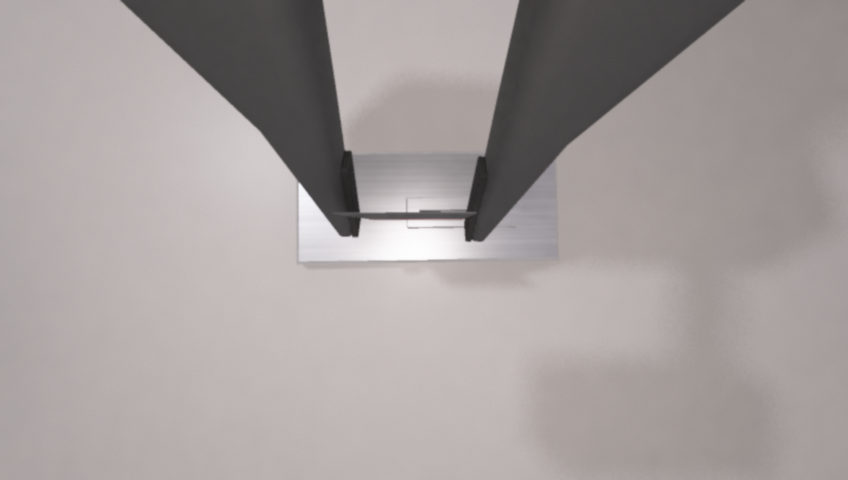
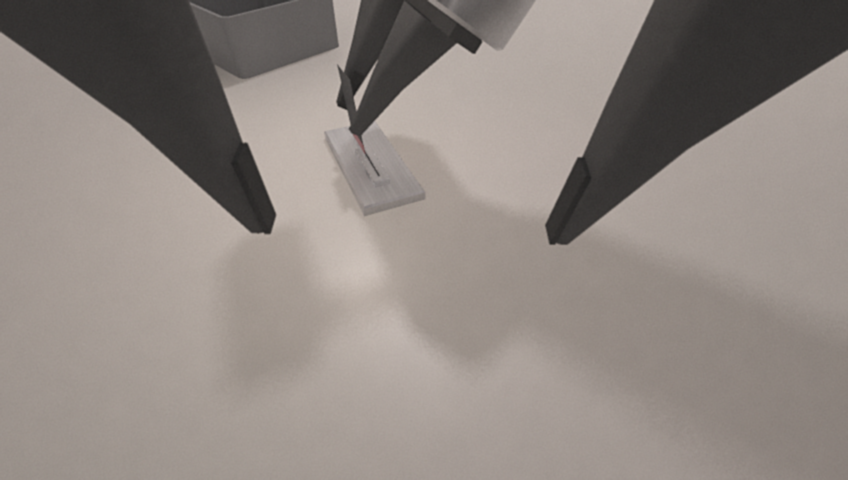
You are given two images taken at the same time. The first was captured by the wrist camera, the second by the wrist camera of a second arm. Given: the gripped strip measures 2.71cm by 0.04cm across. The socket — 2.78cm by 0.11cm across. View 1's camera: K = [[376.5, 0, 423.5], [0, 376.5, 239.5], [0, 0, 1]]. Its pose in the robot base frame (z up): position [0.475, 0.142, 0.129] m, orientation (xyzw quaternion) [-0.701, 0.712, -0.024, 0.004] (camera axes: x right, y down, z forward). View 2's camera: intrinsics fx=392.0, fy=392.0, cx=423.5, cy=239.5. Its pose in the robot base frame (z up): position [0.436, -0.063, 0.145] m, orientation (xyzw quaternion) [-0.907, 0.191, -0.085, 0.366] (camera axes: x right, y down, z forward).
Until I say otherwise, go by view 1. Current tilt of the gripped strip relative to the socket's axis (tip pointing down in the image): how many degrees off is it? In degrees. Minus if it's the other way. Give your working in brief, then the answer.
Tip at (418, 219)
30 mm back along its center line: (410, 216)
If it were straight, that would be at (420, 207)
The difference has a component of 8.4 px down in the image
At about 4.29 px/mm, that's 8.4 / 4.29 = 2.0 mm
Its back end leans asin(2.0 / 30) = 4° that way, so its tip points up in the image
=> -4
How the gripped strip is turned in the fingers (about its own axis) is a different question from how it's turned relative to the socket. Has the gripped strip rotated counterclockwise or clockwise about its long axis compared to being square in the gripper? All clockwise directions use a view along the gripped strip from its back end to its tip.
Counterclockwise
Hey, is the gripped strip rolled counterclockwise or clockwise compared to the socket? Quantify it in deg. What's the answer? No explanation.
1° clockwise
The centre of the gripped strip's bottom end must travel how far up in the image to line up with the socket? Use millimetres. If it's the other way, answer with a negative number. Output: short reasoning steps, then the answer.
Tip at (418, 219), socket at (463, 211)
Gap along the axis ≈ 1.1 mm
Pushed straight in, it lands at (418, 220)
Its miss has a component of 8.4 px down in the image
Scale that way ≈ 3.16 px/mm
Offset = 8.4 / 3.16 = 2.7 mm
=> +2.7
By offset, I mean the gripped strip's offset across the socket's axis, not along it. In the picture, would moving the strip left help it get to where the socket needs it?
No
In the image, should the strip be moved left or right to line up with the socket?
Right
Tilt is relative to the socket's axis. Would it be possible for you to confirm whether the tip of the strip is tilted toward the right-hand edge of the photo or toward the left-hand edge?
It is tilted toward the right-hand edge.
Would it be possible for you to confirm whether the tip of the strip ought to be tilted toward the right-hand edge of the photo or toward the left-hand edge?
It ought to be tilted toward the left-hand edge.
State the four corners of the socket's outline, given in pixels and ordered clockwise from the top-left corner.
(420, 210), (507, 209), (507, 212), (420, 214)
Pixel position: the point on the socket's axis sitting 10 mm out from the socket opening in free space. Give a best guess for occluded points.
(468, 207)
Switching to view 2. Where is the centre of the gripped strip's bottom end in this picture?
(359, 149)
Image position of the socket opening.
(371, 162)
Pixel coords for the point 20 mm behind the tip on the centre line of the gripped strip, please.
(353, 119)
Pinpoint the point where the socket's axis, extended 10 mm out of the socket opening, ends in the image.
(370, 148)
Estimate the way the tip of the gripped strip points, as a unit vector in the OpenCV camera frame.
[0.08, 0.72, 0.69]
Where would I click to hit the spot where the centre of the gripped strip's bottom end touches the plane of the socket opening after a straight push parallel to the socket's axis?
(360, 151)
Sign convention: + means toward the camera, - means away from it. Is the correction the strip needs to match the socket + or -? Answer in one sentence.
The correction is +.
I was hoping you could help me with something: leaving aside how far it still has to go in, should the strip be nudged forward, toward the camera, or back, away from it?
forward
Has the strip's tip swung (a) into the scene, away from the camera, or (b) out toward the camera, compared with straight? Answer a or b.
b
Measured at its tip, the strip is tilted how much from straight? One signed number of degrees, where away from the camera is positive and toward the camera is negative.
-3°
